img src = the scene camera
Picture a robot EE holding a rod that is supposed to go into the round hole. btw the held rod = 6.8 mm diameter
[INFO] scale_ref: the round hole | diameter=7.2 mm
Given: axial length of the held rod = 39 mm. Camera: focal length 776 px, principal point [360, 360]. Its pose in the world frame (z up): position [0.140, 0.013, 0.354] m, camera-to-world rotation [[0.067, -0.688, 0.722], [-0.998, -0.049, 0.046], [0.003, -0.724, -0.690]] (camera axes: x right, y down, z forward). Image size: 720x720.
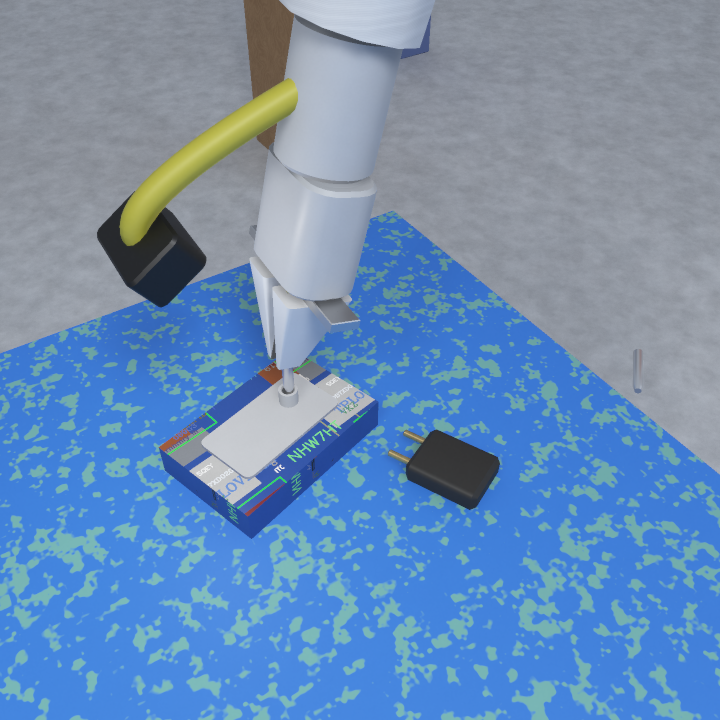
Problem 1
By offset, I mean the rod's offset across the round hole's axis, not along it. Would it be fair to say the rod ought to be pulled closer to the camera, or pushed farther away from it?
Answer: pushed
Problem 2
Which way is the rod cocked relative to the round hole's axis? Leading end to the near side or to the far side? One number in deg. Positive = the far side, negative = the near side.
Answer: 0
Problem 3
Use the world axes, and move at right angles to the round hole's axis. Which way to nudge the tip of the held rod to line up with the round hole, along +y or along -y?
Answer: +y
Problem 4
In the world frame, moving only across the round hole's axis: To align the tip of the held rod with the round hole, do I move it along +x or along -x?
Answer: +x
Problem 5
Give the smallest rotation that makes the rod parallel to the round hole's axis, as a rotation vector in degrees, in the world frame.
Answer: [0, 0, 0]
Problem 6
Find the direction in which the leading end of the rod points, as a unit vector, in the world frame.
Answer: [0.00, 0.00, -1.00]
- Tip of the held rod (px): [289, 389]
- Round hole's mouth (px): [287, 389]
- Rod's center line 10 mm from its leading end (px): [288, 377]
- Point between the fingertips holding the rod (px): [283, 361]
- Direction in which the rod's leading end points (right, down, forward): [0.00, 0.72, 0.69]
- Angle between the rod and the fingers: 14°
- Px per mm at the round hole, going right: 1.6
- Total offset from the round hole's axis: 1.8 mm
